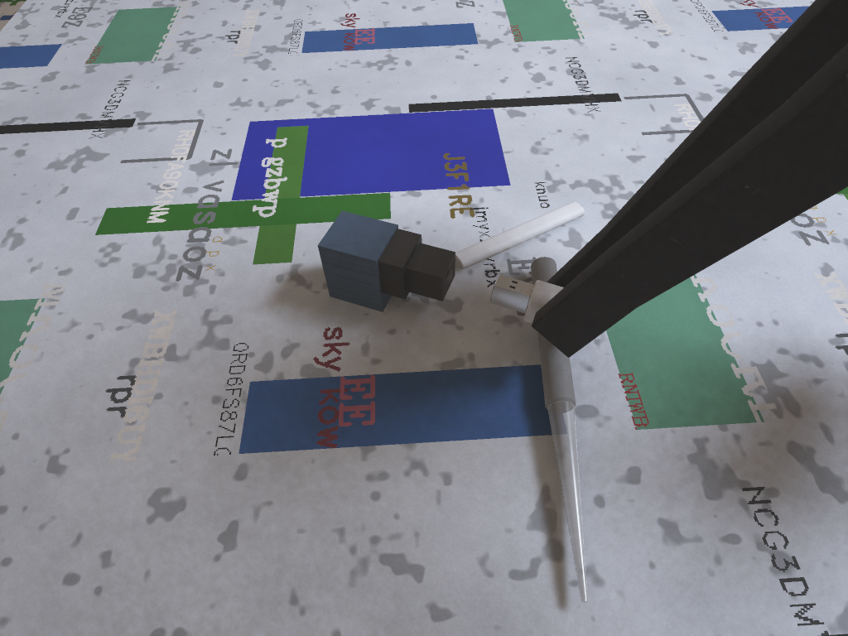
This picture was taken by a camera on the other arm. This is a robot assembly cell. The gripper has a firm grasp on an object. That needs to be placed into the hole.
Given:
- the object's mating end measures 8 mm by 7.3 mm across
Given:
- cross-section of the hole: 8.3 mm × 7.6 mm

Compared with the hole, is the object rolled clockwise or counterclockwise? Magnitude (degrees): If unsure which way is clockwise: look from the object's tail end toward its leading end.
Clockwise, 19.9 deg
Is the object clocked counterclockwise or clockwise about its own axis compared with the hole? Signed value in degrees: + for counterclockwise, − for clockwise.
-19.9
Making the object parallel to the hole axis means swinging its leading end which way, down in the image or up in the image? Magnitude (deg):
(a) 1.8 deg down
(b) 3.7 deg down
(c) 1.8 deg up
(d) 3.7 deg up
a
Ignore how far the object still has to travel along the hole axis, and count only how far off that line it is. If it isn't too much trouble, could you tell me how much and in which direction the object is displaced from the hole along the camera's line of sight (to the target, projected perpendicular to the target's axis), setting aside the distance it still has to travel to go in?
5.0 mm toward the camera
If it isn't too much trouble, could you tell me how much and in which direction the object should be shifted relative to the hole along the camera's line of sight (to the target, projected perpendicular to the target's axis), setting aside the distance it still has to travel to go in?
5.0 mm away from the camera
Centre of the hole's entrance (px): (449, 276)
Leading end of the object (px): (493, 289)
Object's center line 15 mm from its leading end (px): (539, 302)
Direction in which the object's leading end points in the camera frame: [-0.93, -0.30, 0.19]
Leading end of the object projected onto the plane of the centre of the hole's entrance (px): (445, 276)
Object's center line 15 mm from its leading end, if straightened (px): (539, 301)
